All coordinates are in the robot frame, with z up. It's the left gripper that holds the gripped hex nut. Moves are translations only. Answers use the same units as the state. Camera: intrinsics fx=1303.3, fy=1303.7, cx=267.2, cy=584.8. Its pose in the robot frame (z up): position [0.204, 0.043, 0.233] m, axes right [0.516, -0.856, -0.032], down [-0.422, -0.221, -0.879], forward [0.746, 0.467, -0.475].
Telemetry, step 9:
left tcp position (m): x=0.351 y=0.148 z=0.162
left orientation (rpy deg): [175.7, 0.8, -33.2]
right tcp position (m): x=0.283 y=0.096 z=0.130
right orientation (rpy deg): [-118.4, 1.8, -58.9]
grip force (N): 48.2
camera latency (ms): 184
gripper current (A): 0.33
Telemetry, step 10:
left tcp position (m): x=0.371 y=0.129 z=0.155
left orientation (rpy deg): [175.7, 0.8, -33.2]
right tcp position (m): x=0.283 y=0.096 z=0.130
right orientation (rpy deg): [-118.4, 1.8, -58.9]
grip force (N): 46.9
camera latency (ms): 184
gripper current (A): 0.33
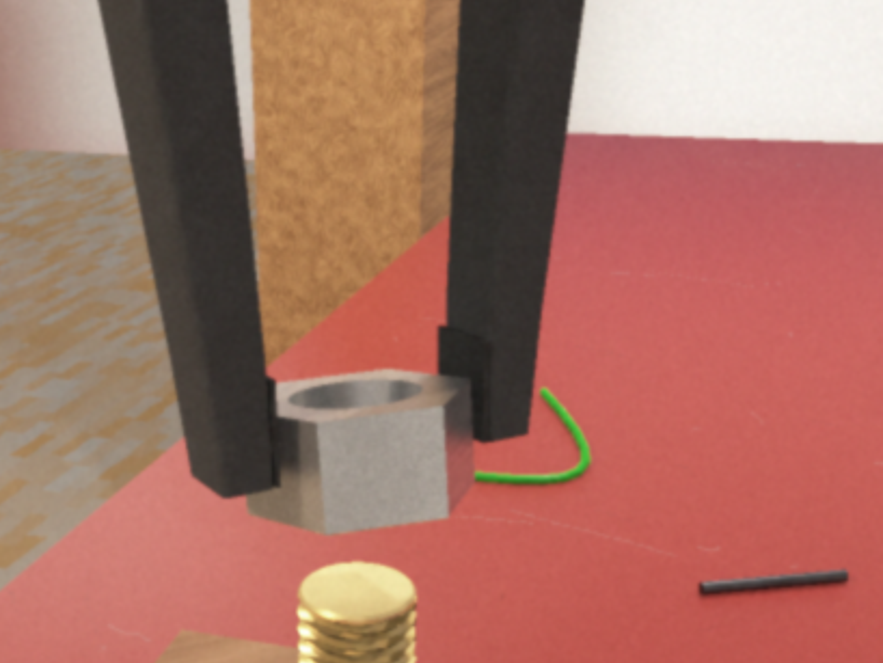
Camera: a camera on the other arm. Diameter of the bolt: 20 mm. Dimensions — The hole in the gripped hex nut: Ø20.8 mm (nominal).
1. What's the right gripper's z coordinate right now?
0.130 m

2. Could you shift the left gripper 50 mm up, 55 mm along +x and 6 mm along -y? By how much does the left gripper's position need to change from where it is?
x=0.055 y=-0.006 z=0.050

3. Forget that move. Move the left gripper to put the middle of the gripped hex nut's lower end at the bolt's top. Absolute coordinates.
x=0.370 y=0.129 z=0.140

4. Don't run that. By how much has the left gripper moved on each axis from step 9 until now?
x=0.020 y=-0.019 z=-0.007

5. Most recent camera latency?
184 ms
